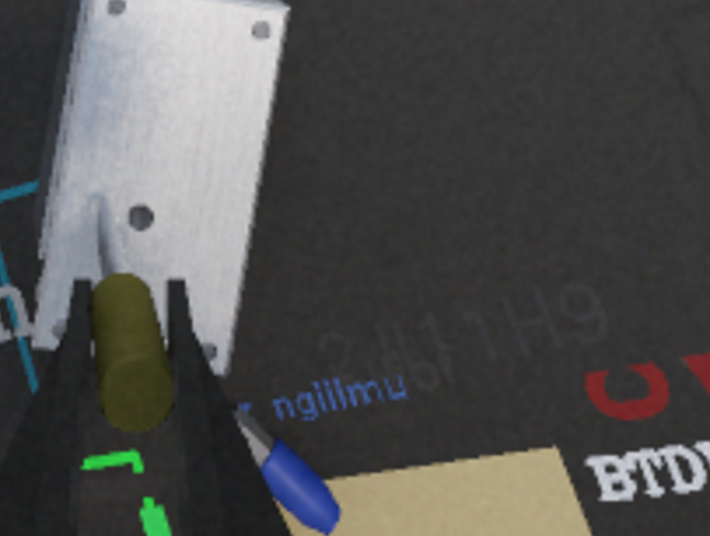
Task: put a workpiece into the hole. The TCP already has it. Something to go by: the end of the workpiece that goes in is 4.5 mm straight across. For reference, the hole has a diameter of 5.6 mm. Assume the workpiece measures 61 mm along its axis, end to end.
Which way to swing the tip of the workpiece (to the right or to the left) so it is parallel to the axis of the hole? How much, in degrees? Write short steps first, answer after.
Tip at [102, 207]
50 mm back along its center line: [128, 347]
If it were straight, that would be at [104, 347]
The difference has a component of 24.6 px to the right
At about 7.09 px/mm, that's 24.6 / 7.09 = 3.5 mm
Its back end leans asin(3.5 / 50) = 4° that way, so its tip points to the left
Answer: right, 4°
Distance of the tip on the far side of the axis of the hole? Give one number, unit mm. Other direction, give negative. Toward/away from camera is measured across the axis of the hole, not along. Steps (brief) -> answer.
Tip at [102, 207], hole at [140, 217]
Gap along the axis ≈ 7.1 mm
Pushed straight in, it lands at [102, 194]
Its miss has a component of 26.7 px nearer to the camera
Scale that way ≈ 4.79 px/mm
Offset = 26.7 / 4.79 = 5.6 mm
Answer: -5.6
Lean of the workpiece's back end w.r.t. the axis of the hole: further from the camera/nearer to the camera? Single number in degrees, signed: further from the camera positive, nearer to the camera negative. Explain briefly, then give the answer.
Tip at [102, 207]
50 mm back along its center line: [128, 347]
If it were straight, that would be at [104, 347]
The difference has a component of 2.3 px further from the camera
At about 7.07 px/mm, that's 2.3 / 7.07 = 0.3 mm
Its back end leans asin(0.3 / 50) = 0° that way
Answer: 0
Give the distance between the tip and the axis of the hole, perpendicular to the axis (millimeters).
9.5 mm
